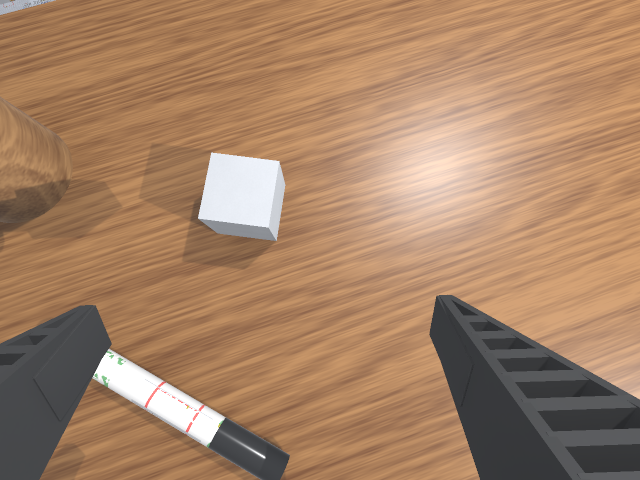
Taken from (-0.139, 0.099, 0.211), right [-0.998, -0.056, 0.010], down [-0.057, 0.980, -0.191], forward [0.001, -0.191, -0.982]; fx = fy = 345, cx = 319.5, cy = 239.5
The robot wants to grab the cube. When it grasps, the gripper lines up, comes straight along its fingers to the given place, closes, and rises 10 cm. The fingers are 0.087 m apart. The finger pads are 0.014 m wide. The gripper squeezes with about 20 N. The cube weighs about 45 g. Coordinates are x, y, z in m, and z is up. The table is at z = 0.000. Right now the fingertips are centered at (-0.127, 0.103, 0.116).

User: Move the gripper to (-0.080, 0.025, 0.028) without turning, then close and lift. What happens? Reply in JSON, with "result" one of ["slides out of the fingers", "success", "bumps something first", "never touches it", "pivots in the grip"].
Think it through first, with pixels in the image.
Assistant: Open fingertips: (140, 168) and (297, 165)
Their height above the table: 0.028 m
Way in: clear.
The fingers overlap it by 0.017 m from their tips.
Width at the pads: 0.037 m
Once gripped, the pads press on it head-on.
Weight: about 45 g
Center of mass: (246, 199)
The pads can hold that.
Answer: {"result": "success"}
